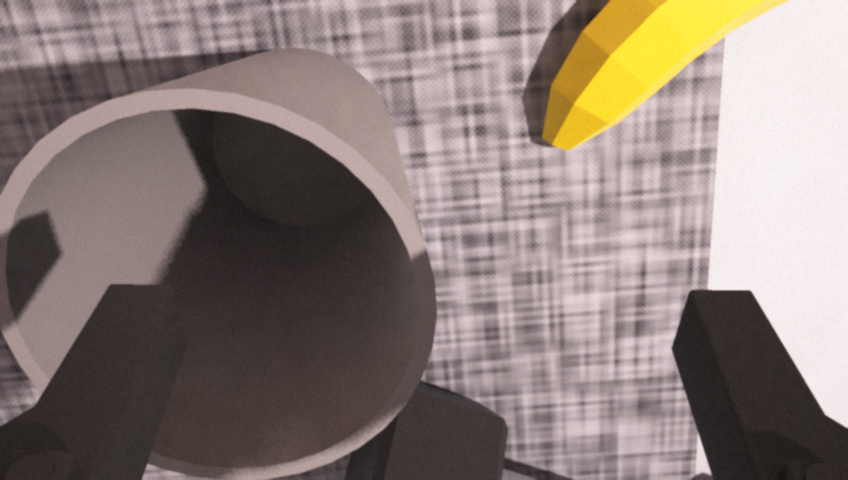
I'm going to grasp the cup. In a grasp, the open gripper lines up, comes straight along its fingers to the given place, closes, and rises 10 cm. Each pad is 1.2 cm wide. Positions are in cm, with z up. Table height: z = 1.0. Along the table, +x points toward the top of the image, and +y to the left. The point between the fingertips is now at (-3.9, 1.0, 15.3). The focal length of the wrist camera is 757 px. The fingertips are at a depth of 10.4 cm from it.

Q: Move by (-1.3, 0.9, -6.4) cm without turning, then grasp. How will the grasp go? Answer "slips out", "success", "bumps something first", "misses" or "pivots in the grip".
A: success
